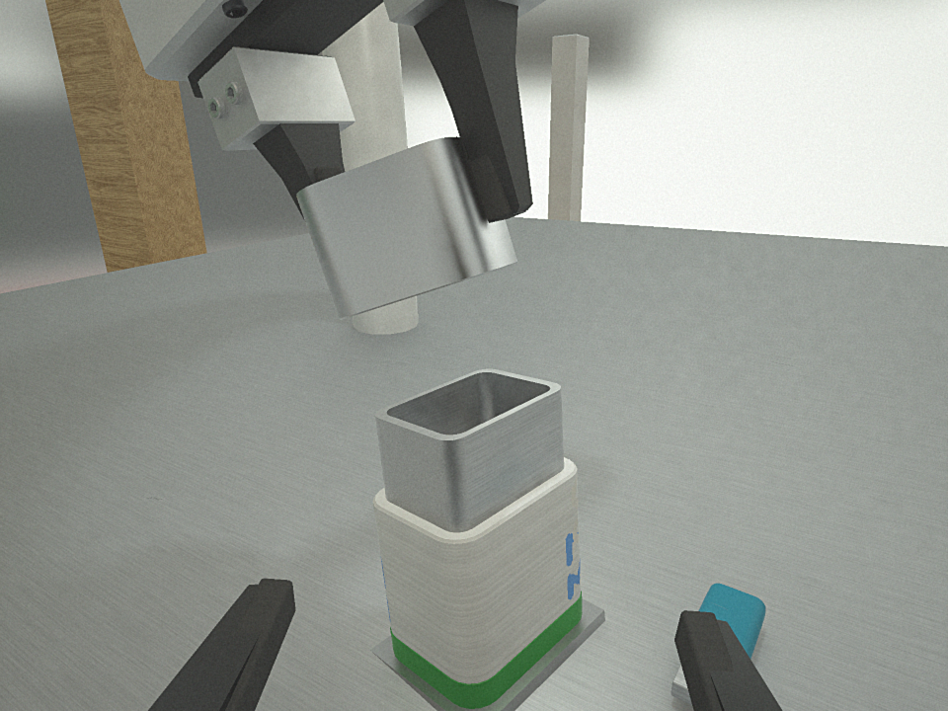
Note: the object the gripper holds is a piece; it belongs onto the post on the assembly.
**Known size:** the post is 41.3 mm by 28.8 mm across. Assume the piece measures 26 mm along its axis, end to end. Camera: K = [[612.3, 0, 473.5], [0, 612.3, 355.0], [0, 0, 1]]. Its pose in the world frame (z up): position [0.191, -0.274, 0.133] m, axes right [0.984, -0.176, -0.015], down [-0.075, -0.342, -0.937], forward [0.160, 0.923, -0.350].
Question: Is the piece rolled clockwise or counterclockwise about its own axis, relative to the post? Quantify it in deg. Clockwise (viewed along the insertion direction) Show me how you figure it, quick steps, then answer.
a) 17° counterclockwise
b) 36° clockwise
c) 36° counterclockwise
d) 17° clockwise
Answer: Across its leading end, its midline runs from (368, 310) to (510, 265)
Matched to the post, that would run from (394, 302) to (489, 272)
So it's rolled about 36° counterclockwise
=> c
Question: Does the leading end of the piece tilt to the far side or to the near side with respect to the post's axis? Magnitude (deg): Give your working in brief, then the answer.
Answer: If it were straight, the piece would be seen about 80° from end-on
It's seen about 90° from end-on
Its rear end leans 90 - 80 = 10° to the far side, so its leading end points to the near side
=> 10° to the near side
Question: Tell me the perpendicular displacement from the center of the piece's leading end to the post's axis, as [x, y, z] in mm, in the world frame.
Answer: [5.7, 3.4, 0.1]
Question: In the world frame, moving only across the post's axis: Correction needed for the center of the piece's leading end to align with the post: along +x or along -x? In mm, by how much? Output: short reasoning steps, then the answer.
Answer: Move right ≈ 5.3 mm, along [0.99, -0.12, 0.06]
Move to the far side ≈ 4.1 mm, along [0.12, 0.99, -0.06]
x: 5.3 × 0.99 + 4.1 × 0.12 = 5.7 mm
=> 5.7 mm +x
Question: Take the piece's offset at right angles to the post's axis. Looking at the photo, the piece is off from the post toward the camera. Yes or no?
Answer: Yes
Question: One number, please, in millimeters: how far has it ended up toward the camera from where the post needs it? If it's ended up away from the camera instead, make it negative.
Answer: +4.1 mm
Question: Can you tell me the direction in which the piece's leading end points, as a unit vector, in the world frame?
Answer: [0.25, -0.26, -0.93]
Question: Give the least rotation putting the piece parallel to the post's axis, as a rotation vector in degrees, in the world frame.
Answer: [11, 11, 0]
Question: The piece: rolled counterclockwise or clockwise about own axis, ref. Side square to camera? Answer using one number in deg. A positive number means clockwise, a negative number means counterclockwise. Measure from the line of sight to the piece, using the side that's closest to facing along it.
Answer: 14
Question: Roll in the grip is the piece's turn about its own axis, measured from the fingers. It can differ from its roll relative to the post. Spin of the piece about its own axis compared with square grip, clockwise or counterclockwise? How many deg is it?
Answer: 28° counterclockwise
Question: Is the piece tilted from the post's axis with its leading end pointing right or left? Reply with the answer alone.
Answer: Right
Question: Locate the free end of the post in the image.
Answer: (470, 399)
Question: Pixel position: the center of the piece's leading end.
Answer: (437, 288)
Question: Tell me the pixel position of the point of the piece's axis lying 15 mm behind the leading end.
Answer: (416, 223)
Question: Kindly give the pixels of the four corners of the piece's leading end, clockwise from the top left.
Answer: (328, 324), (397, 300), (520, 261), (496, 270)
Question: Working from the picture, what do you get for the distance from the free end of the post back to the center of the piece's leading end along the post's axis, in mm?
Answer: 28.9
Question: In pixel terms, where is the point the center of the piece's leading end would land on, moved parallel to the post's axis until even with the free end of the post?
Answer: (449, 407)
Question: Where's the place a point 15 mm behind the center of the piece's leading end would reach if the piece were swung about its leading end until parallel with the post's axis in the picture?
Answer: (431, 220)
